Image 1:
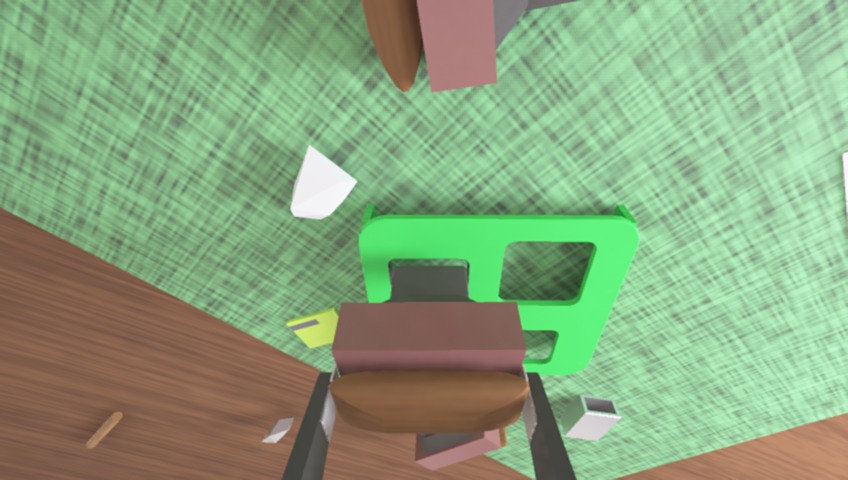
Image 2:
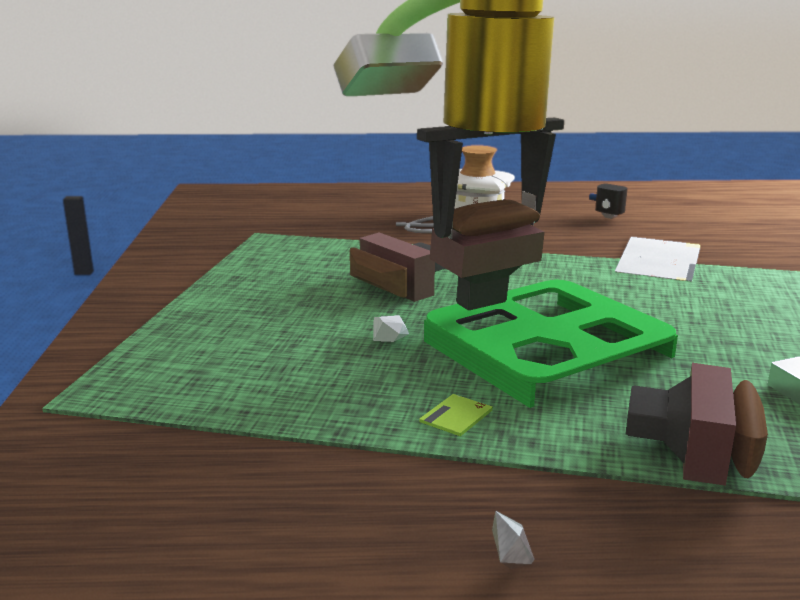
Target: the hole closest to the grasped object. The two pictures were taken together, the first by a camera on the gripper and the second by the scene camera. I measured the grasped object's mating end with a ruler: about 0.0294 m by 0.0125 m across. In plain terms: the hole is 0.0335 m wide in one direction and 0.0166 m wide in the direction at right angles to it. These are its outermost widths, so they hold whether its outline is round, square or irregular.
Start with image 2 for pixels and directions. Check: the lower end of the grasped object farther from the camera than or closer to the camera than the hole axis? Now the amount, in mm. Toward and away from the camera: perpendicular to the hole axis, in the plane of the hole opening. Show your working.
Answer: Image 2: tip at (481, 302), hole at (486, 319)
Image 1: tip at (430, 275), hole at (428, 274)
Let g be the gap along the axis, d the offset away from image 2's camera, and s the offset to the right in image 2
s ≈ -3.6 mm
In image 2 it looks 9.8 mm out along the axis: 0.92 g + 0.4 d = 9.8
In image 1 it looks 0.4 mm out along the axis: 0.67 g - 0.6 d + 0.43 s = 0.4
Solving: g = 8.1 mm, d = 5.8 mm
Answer: Farther, 5.8 mm

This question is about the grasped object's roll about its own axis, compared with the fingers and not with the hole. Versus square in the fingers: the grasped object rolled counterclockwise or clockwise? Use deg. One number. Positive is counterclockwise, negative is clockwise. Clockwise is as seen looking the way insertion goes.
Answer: +1

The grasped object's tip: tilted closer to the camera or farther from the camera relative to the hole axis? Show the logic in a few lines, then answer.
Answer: If it were straight, the grasped object would be seen about 68° from end-on
It's seen about 66° from end-on
Its tail end leans 68 - 66 = 2° closer to the camera, so its tip points farther from the camera
Answer: Farther

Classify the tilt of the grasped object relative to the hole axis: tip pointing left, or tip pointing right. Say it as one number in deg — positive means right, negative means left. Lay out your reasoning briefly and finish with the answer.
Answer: Tip at (481, 302)
50 mm back along its center line: (489, 222)
If it were straight, that would be at (484, 221)
The difference has a component of 5.1 px right
At about 1.77 px/mm, that's 5.1 / 1.77 = 2.9 mm
Its tail end leans asin(2.9 / 50) = 3° that way, so its tip points left
Answer: -3
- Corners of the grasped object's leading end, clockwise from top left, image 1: (395, 265), (464, 265), (463, 285), (397, 285)
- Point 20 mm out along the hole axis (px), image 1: (427, 308)
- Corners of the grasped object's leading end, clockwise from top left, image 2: (456, 303), (493, 294), (505, 302), (468, 310)
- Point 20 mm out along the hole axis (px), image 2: (488, 287)
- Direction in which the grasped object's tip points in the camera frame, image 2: [-0.06, 0.91, 0.42]
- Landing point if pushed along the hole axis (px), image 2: (480, 315)
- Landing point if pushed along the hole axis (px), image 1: (430, 263)

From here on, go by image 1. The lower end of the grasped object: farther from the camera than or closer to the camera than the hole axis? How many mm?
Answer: Closer, 6.8 mm
